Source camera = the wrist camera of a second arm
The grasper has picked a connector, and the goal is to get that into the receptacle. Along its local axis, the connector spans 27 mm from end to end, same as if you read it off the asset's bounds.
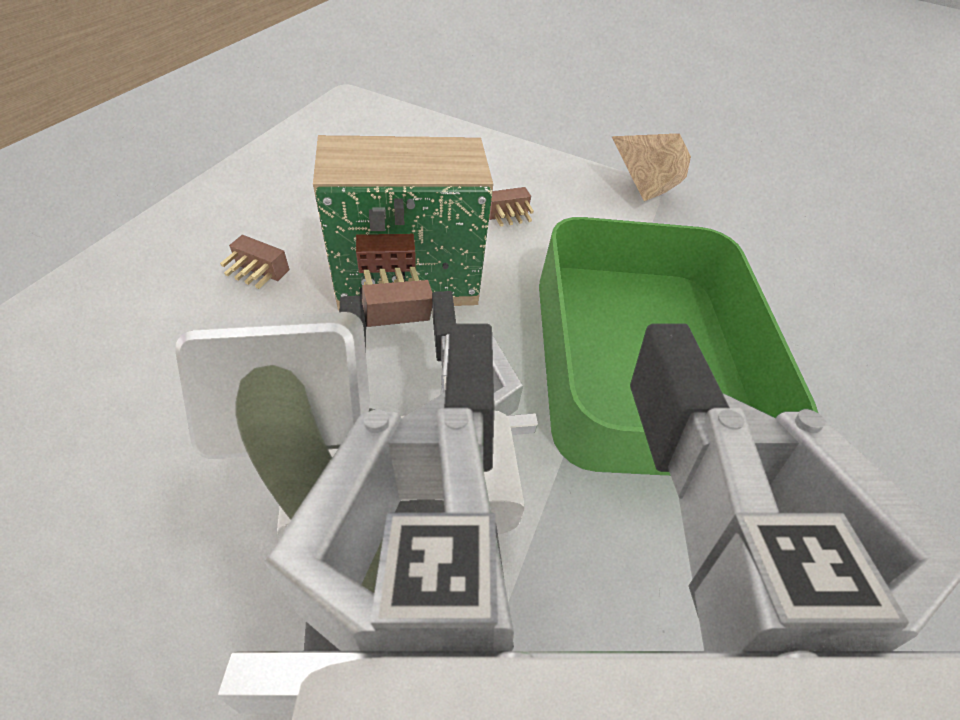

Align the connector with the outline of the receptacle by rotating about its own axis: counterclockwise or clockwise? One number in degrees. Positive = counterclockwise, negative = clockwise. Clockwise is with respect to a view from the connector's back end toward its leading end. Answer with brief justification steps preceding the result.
Across its leading end, its midline runs from [364, 277] to [413, 274]
Matched to the receptacle, that would run from [364, 279] to [413, 272]
So it's rolled about 6° clockwise
Answer: 6
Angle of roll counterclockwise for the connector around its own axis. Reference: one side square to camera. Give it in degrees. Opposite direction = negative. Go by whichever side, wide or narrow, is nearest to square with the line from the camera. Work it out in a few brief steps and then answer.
Across its leading end, its midline runs from [364, 277] to [413, 274]
Square to the camera, that would run from [364, 282] to [413, 269]
So it's rolled about 15° clockwise
Answer: -15
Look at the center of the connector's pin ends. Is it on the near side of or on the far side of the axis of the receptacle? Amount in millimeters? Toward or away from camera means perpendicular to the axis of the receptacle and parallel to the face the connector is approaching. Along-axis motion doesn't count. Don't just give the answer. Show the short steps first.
Leading end at [389, 275], receptacle at [386, 262]
Gap along the axis ≈ 10.0 mm
Pushed straight in, it lands at [388, 263]
Its miss has a component of 0.6 px to the far side
Scale that way ≈ 1.41 px/mm
Offset = 0.6 / 1.41 = 0.4 mm
Answer: 0.4 mm to the far side
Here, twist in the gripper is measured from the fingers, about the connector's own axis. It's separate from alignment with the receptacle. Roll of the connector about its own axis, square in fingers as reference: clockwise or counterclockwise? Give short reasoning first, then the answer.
Across its leading end, its midline runs from [364, 277] to [413, 274]
Square in the fingers, that would run from [364, 280] to [413, 271]
So it's rolled about 8° clockwise
Answer: clockwise
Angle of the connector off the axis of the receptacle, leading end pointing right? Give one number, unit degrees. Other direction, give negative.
-10
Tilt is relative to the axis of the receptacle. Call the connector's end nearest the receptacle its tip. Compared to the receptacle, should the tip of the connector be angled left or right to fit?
Right.
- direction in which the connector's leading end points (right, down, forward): [-0.30, -0.79, 0.54]
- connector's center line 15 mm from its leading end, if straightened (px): [390, 296]
